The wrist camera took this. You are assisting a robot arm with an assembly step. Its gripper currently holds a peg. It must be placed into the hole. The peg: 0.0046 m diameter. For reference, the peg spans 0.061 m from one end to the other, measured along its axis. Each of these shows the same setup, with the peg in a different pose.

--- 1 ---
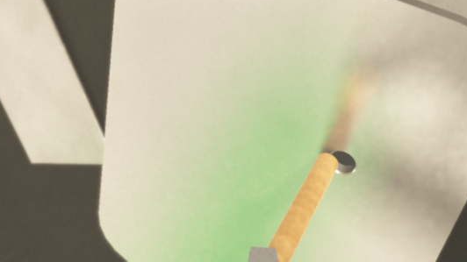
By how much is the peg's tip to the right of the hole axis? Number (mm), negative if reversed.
-3
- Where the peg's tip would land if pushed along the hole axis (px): (329, 159)
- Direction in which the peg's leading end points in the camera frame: [0.41, -0.44, 0.80]

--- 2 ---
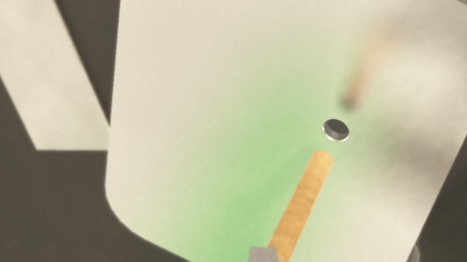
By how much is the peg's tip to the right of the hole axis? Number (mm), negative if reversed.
0
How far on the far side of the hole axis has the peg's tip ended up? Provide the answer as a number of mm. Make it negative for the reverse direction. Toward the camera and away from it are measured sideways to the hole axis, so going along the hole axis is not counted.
0
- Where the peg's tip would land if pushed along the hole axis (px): (335, 130)
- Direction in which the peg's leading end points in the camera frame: [0.37, -0.45, 0.81]

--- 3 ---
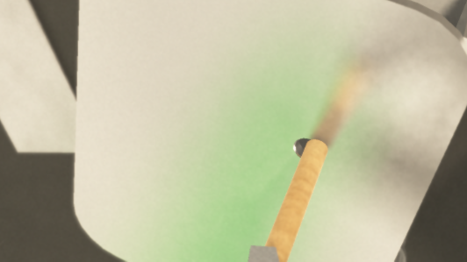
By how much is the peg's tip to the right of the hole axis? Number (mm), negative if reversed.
2
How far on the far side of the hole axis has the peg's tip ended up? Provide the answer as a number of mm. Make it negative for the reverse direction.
-2
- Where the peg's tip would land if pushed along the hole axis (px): (317, 146)
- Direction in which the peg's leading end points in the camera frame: [0.33, -0.53, 0.78]

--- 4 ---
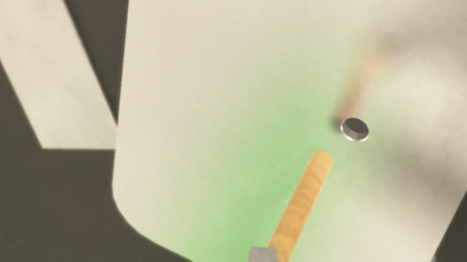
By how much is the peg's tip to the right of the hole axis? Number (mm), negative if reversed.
-3
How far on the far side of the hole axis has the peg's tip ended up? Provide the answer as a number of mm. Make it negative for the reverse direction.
6
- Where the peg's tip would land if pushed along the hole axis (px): (331, 141)
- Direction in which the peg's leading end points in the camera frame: [0.37, -0.45, 0.81]
